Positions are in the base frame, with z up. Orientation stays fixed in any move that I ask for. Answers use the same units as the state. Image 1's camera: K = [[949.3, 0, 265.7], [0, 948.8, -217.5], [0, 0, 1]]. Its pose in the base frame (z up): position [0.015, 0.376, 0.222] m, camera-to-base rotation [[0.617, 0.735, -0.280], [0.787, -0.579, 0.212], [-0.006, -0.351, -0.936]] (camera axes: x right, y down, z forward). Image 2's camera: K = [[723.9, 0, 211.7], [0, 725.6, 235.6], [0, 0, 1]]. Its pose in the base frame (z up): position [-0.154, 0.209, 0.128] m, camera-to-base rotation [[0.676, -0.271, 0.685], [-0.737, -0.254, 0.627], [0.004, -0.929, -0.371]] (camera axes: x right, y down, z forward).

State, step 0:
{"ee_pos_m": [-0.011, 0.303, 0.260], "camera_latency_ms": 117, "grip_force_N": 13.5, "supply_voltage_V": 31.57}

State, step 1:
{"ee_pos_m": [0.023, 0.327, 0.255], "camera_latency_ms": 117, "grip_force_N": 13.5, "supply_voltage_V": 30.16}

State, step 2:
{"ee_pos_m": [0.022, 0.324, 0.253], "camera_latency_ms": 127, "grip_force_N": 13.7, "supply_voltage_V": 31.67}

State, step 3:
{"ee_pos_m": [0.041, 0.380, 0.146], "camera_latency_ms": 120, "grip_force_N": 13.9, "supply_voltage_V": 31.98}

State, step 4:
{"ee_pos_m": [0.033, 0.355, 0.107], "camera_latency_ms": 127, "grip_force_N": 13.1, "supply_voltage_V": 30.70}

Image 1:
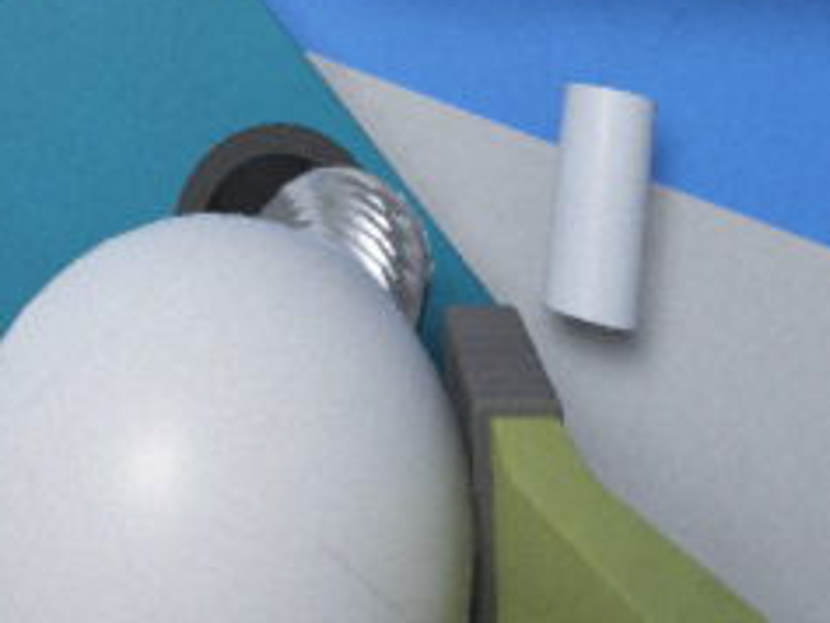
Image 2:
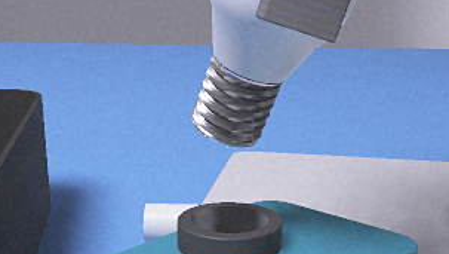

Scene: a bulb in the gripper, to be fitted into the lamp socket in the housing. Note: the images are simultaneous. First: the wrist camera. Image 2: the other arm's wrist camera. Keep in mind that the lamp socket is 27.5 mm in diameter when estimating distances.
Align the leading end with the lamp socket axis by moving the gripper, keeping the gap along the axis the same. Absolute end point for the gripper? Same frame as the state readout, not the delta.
[0.027, 0.347, 0.107]

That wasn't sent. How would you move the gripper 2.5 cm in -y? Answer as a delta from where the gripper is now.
[0.000, -0.025, 0.000]
